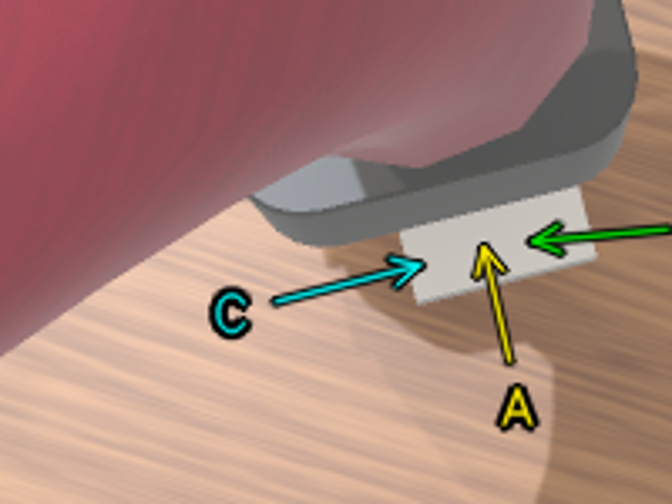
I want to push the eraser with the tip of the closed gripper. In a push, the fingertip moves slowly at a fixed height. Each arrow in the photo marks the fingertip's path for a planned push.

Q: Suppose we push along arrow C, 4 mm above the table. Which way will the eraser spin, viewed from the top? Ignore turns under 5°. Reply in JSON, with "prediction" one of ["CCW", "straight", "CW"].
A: {"prediction": "straight"}
